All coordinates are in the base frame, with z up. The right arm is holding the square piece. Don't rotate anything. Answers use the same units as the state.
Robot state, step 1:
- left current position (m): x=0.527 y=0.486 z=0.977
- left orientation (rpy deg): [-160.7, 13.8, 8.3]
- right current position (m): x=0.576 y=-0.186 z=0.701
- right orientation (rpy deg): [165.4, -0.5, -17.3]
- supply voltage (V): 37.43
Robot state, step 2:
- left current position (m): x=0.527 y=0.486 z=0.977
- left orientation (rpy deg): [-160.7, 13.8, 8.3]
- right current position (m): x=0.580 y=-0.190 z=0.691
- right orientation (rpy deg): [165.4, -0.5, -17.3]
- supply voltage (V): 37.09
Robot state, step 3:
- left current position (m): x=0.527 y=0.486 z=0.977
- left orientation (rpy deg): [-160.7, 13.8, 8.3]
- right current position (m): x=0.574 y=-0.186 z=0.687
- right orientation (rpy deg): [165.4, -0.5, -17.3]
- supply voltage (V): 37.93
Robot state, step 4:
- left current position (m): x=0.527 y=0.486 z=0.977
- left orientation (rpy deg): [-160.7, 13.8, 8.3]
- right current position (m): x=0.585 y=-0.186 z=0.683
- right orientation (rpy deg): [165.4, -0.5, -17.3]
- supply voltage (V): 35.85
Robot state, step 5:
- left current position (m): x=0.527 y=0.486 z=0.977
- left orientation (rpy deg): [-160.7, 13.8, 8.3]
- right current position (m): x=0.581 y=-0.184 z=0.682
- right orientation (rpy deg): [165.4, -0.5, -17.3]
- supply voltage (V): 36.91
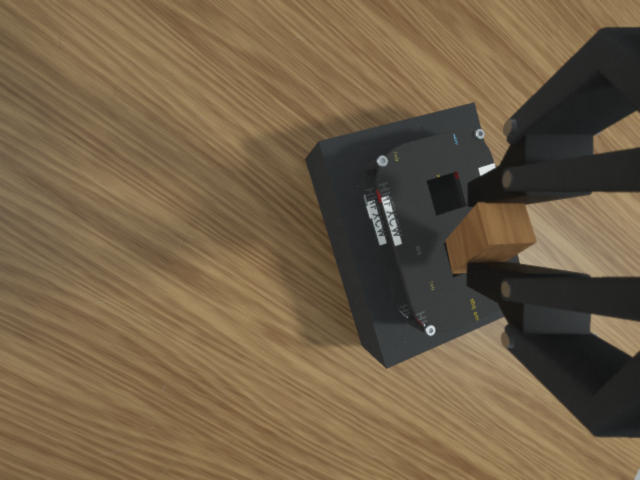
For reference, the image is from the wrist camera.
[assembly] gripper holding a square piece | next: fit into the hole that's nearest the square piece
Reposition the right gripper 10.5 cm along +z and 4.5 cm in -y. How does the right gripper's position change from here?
x=0.000 y=-0.045 z=0.105

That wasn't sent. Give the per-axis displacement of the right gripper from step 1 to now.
x=0.005 y=0.002 z=-0.019

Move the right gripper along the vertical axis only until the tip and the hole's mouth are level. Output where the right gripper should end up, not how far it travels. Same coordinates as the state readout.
x=0.581 y=-0.184 z=0.669
